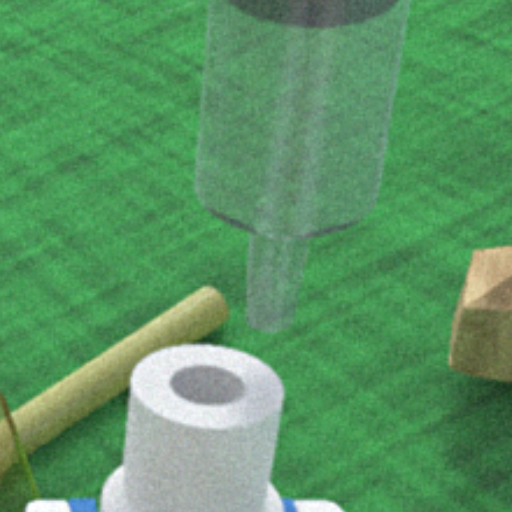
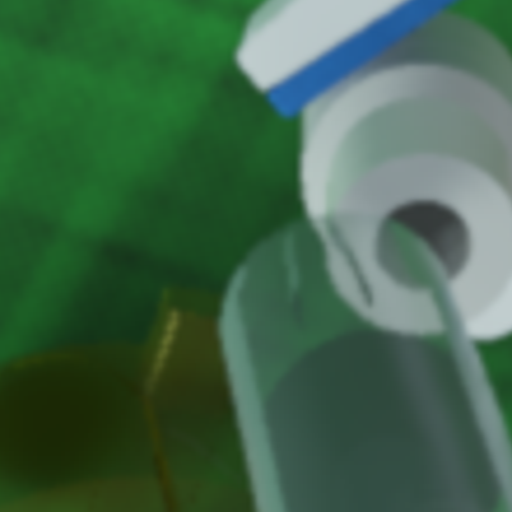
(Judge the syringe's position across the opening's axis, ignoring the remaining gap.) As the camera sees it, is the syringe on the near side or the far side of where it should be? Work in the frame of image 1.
the far side
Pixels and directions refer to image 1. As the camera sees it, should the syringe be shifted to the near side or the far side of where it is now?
the near side
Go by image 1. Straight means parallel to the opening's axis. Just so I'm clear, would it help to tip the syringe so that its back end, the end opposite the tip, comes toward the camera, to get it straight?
No
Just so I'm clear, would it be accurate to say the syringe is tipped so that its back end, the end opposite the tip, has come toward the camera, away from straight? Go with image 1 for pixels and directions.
Yes
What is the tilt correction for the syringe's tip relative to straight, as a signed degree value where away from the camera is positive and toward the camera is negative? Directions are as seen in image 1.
-6.3°
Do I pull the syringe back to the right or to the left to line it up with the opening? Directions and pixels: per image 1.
left
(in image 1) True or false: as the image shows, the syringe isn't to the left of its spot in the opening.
True
